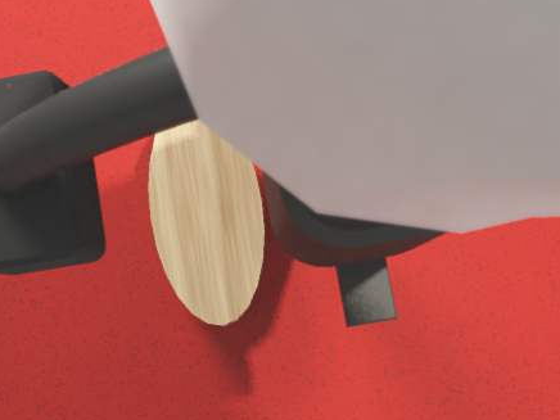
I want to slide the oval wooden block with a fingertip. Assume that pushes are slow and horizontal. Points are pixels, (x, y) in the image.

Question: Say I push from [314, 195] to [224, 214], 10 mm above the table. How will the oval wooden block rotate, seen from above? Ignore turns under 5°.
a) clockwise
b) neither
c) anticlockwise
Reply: b
